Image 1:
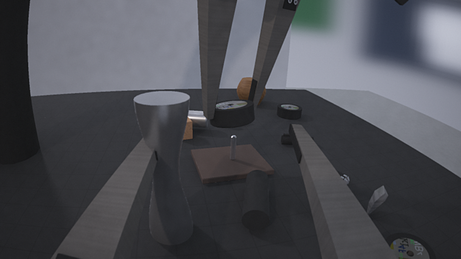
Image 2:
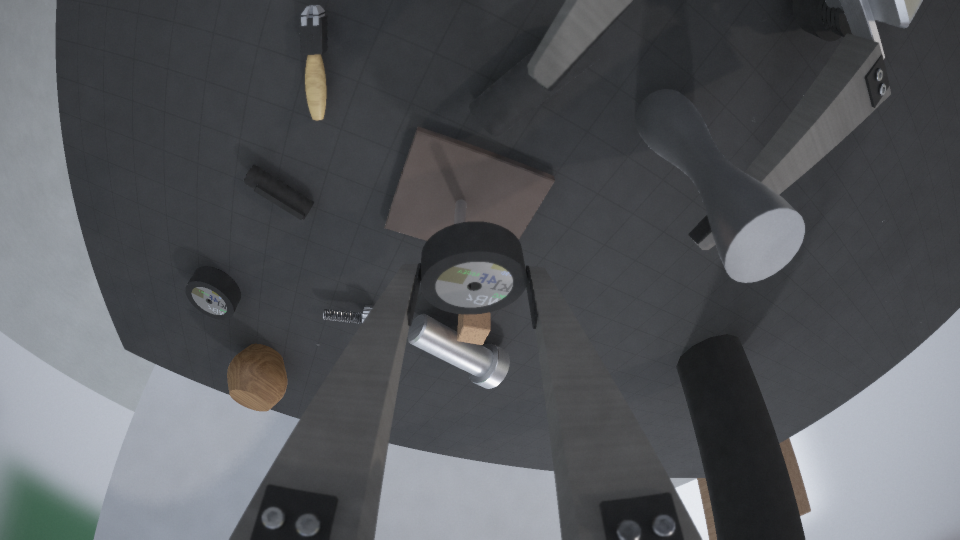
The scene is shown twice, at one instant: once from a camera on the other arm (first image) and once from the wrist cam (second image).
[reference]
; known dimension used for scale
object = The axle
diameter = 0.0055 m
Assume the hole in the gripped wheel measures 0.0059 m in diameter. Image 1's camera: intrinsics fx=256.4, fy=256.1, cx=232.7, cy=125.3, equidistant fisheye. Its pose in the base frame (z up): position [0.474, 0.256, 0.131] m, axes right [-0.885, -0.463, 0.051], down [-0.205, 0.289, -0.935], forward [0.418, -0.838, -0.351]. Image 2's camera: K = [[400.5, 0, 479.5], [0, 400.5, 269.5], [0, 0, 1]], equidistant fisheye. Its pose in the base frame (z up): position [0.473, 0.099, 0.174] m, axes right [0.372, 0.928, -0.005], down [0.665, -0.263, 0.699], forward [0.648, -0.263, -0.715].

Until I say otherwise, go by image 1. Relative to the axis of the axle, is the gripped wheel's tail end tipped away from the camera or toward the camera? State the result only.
away
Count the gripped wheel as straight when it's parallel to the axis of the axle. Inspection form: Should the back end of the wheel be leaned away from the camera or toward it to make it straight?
The back end should be leaned 3° toward the camera.
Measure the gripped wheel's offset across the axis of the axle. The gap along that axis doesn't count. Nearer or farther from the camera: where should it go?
farther
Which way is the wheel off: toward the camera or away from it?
Toward the camera, 7 mm.
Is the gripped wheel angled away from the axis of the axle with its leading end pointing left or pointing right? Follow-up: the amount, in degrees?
right, 9°
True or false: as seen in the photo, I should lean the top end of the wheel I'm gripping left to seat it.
False
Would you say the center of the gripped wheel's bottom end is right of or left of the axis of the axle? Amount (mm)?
left, 2 mm
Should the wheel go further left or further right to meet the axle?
right
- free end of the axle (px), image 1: (233, 135)
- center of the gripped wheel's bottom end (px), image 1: (232, 121)
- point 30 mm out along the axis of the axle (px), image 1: (235, 106)
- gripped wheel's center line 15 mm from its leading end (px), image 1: (230, 105)
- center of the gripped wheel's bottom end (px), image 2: (471, 255)
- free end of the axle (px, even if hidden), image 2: (458, 235)
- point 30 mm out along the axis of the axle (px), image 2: (455, 282)
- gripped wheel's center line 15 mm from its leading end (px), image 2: (474, 284)
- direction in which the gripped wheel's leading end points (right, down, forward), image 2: [-0.08, -0.79, 0.61]
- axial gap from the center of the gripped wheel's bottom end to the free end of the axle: 18 mm
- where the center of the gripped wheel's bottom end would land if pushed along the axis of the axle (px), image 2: (472, 228)
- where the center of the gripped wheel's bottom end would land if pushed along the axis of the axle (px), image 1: (231, 138)
